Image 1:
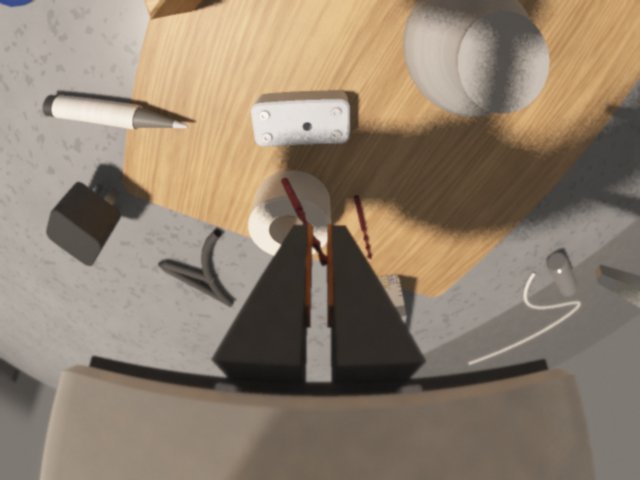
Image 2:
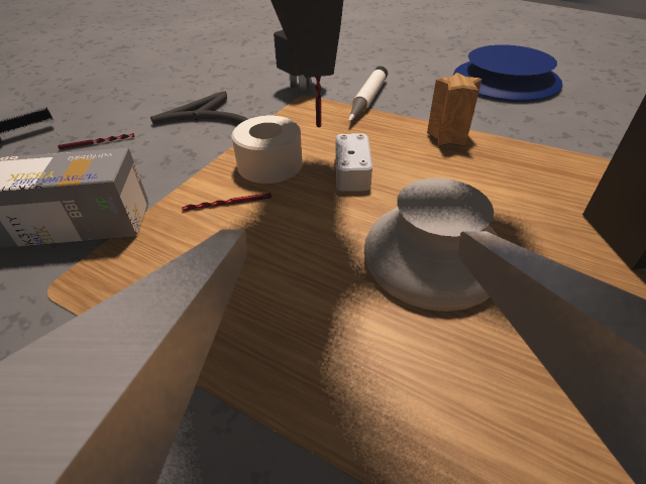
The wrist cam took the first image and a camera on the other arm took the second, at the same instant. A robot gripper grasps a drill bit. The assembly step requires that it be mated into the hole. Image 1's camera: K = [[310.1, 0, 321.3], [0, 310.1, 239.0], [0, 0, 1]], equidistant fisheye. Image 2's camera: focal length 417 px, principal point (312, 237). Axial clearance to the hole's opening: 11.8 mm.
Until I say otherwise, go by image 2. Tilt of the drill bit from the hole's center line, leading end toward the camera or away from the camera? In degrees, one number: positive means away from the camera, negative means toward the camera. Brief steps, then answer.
If it were straight, the drill bit would be seen about 62° from end-on
It's seen about 43° from end-on
Its rear end leans 62 - 43 = 19° toward the camera, so its leading end points away from the camera
Answer: +19

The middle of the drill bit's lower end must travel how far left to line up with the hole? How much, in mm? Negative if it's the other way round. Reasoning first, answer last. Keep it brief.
Leading end at (318, 125), hole at (351, 152)
Gap along the axis ≈ 11.8 mm
Pushed straight in, it lands at (319, 144)
Its miss has a component of 31.9 px left
Scale that way ≈ 1.73 px/mm
Offset = 31.9 / 1.73 = 18.4 mm
Answer: -18.4

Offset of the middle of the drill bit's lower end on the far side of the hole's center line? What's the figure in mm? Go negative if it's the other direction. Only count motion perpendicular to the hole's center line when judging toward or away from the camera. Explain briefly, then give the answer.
Image 2: leading end at (318, 125), hole at (351, 152)
Image 1: leading end at (284, 180), hole at (307, 126)
Let g be the gap along the axis, d the offset away from image 2's camera, and s the offset to the right in image 2
s ≈ -18.5 mm
In image 2 it looks 14.6 mm out along the axis: 0.86 g + 0.52 d + 0.02 s = 14.6
In image 1 it looks -7.1 mm across the axis (right is positive): -0.99 d - 0.13 s = -7.1
Solving: g = 11.6 mm, d = 9.6 mm
Answer: +9.6

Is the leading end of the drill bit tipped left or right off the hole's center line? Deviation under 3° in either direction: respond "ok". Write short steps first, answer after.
Leading end at (318, 125)
30 mm back along its center line: (317, 84)
If it were straight, that would be at (317, 72)
The difference has a component of 0.8 px right
At about 1.95 px/mm, that's 0.8 / 1.95 = 0.4 mm
Its rear end leans asin(0.4 / 30) = 1° that way, so its leading end points left
Answer: ok
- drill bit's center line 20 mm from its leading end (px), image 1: (298, 207)
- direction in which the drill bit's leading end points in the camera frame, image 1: [-0.34, -0.63, 0.70]
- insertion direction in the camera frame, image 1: [0.00, -0.69, 0.73]
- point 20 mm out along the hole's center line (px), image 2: (352, 119)
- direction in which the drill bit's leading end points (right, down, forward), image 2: [0.03, 0.46, 0.89]
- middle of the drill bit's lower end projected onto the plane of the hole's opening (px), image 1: (286, 166)
